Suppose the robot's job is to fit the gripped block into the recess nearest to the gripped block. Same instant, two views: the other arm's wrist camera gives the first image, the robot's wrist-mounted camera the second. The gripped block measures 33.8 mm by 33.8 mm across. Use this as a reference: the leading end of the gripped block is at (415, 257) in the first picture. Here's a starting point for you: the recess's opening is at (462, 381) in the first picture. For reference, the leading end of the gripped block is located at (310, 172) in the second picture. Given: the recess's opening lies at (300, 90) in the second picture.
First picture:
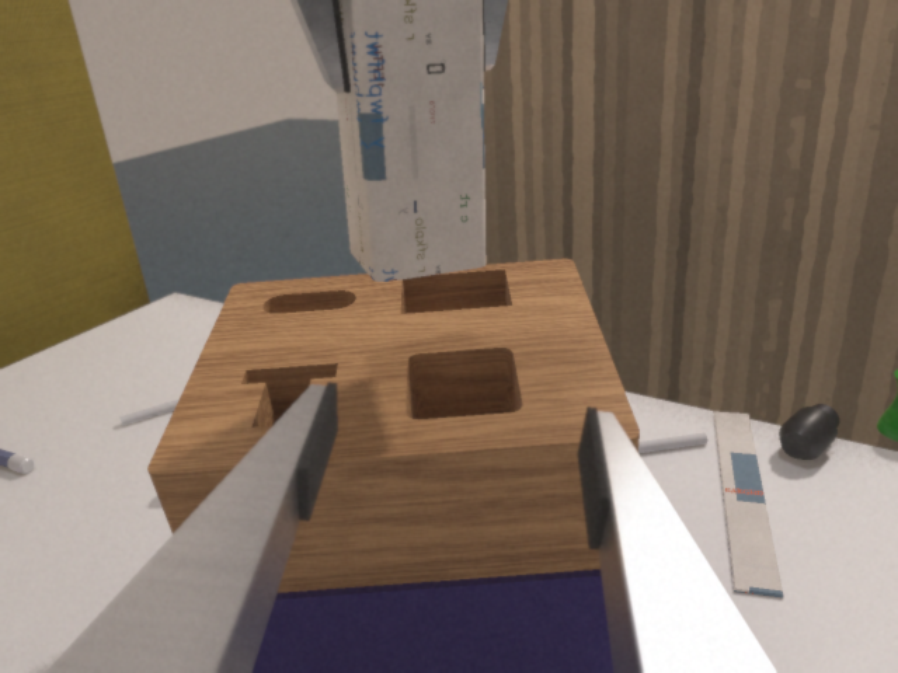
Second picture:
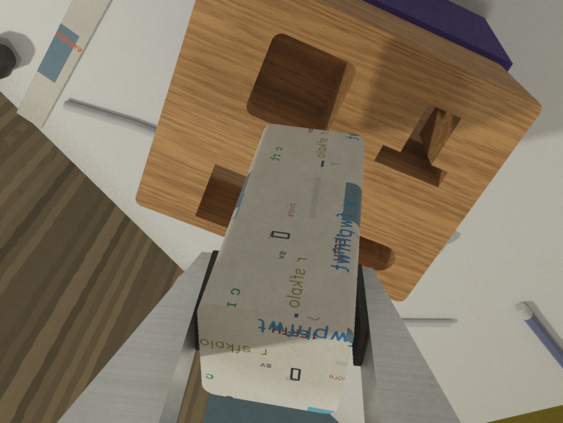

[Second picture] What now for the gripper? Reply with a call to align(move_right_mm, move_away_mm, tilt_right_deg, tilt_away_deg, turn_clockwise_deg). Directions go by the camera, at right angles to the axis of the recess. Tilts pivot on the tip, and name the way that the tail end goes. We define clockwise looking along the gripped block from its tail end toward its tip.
align(-5.8, -16.3, 5, -7, 18)
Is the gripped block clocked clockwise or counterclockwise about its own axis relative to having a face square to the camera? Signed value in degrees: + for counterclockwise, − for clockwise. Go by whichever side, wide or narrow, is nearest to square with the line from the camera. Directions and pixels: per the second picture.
4
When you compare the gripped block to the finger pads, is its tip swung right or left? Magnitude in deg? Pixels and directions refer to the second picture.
right, 5°
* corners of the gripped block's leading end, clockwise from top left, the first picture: (348, 249), (449, 235), (489, 266), (375, 283)
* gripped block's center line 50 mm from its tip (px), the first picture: (406, 82)
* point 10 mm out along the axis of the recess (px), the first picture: (460, 354)
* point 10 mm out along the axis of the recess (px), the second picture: (299, 98)
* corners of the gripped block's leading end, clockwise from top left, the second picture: (263, 122), (366, 135), (351, 216), (260, 203)
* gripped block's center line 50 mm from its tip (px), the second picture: (289, 272)
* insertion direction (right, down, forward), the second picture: [0.06, -0.52, 0.85]
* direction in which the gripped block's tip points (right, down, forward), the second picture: [0.15, -0.61, 0.78]
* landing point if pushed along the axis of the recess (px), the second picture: (311, 130)
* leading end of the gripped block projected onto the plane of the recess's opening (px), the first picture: (426, 359)
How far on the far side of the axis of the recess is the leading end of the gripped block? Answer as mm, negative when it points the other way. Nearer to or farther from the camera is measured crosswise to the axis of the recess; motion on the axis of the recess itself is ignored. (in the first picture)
13.6
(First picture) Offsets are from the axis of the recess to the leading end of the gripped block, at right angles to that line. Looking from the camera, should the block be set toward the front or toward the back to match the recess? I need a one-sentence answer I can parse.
It should be set toward the front.
